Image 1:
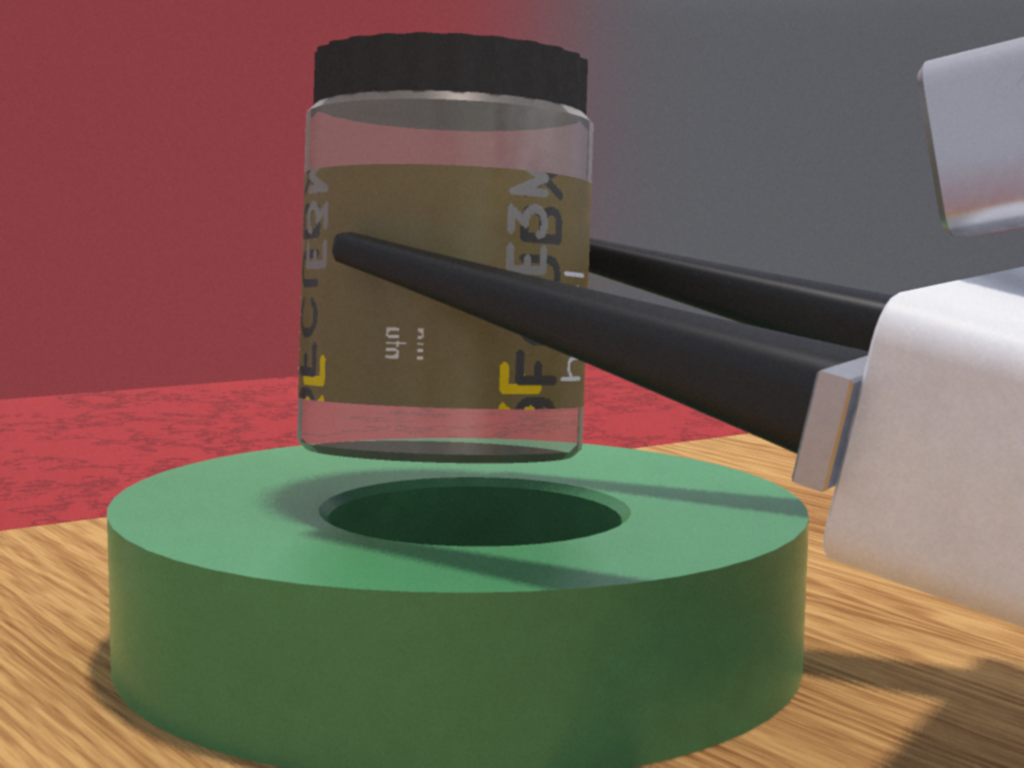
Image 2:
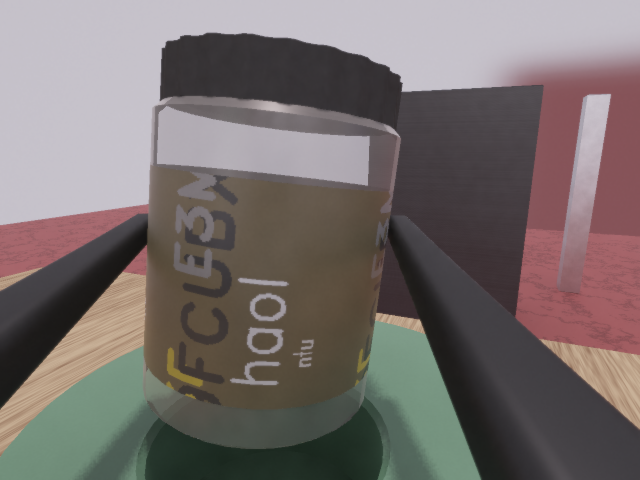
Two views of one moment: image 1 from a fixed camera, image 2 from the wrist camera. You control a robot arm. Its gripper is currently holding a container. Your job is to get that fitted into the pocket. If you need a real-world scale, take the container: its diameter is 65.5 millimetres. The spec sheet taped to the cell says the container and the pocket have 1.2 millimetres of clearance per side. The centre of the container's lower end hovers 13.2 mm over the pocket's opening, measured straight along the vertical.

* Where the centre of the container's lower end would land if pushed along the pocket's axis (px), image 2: [259, 416]
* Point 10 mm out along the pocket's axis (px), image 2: [267, 402]
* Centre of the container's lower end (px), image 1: [439, 451]
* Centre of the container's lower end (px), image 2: [258, 378]

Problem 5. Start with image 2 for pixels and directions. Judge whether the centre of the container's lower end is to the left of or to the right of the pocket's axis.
Left

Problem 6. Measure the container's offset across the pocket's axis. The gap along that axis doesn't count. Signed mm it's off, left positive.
3 mm
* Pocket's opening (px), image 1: [475, 508]
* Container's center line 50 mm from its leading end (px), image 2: [272, 219]
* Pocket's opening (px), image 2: [268, 432]
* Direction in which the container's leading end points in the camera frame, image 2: [-0.11, 0.98, 0.18]
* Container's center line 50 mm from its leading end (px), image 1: [446, 233]

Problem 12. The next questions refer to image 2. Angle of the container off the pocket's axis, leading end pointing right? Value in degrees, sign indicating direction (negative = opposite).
-6.1

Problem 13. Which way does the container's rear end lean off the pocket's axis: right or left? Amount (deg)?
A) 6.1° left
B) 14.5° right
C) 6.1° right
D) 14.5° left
C

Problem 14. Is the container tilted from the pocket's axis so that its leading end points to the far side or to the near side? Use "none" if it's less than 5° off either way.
none
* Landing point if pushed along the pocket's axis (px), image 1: [439, 507]
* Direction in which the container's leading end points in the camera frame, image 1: [-0.03, 1.00, 0.03]

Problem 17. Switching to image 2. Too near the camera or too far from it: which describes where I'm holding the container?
Too far from it.

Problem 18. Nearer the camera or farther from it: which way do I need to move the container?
Nearer the camera.
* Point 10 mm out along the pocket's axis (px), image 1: [475, 465]
